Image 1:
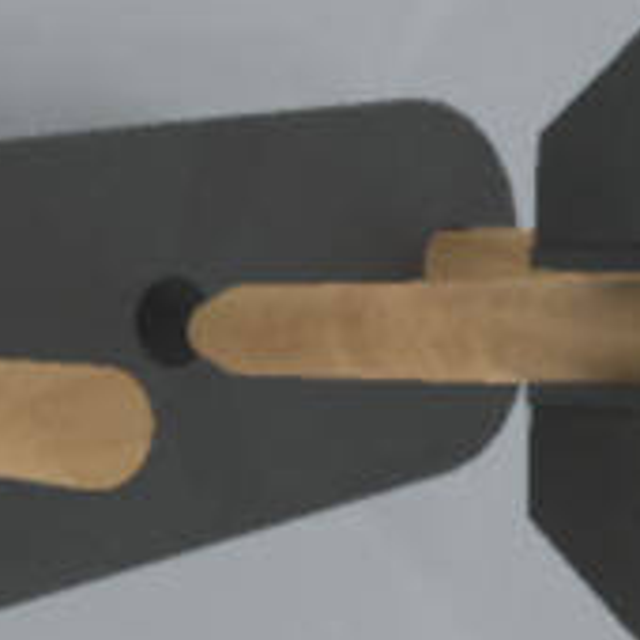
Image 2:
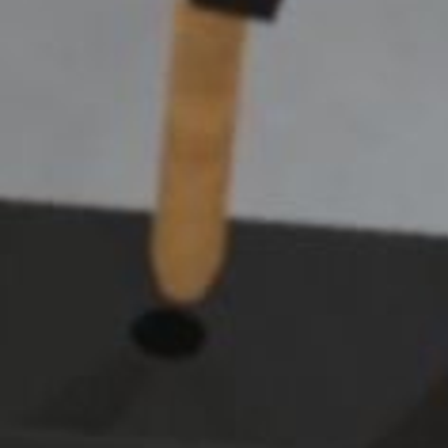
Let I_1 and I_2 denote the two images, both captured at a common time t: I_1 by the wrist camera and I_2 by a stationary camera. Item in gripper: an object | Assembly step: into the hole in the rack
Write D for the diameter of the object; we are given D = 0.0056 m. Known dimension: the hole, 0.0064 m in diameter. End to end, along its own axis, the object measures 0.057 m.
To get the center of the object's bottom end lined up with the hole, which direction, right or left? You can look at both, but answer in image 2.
Left

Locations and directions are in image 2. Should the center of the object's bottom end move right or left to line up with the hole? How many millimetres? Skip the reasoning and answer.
Left, 0.7 mm

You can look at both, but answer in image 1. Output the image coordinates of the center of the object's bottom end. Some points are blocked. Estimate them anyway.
(209, 330)

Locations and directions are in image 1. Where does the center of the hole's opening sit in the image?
(173, 321)

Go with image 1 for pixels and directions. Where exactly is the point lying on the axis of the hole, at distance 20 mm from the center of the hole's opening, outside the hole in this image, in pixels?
(373, 328)

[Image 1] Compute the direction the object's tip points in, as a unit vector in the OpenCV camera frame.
[-0.70, 0.00, 0.72]

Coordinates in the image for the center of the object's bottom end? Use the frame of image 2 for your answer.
(183, 286)

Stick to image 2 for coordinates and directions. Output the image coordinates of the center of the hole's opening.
(168, 333)

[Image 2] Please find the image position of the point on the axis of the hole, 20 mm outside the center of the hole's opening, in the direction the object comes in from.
(191, 136)

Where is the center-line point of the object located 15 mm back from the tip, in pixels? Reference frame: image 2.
(198, 138)

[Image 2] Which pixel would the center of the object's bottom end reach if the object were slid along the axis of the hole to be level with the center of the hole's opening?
(177, 331)

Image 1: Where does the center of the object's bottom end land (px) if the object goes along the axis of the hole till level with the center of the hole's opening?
(165, 328)
